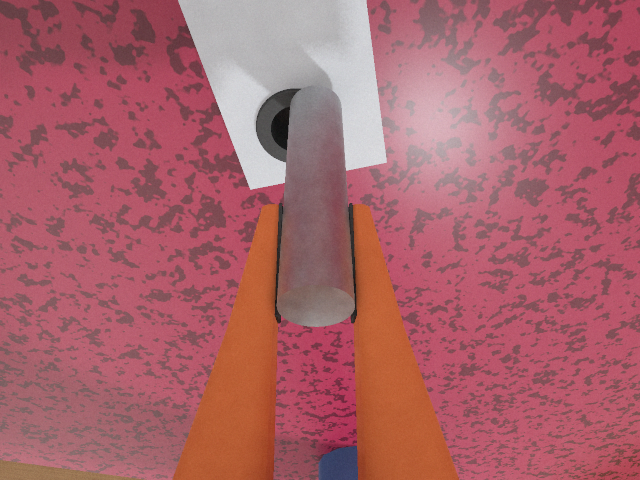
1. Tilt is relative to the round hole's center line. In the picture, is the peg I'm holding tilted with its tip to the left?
No
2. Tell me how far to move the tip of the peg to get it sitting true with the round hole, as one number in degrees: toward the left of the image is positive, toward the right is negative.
2°
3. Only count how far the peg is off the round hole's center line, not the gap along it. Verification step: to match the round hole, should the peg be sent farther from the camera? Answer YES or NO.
YES
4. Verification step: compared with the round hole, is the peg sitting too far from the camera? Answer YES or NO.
NO
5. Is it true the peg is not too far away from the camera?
Yes
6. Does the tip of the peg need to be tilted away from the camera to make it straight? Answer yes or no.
yes
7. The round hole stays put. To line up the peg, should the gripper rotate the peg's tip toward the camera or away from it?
Rotate the tip 8° away from the camera.
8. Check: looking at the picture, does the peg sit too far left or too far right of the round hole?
Too far right
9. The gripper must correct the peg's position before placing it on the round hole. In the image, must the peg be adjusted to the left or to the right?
To the left
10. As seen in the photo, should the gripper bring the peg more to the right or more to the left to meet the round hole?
It should bring it more to the left.
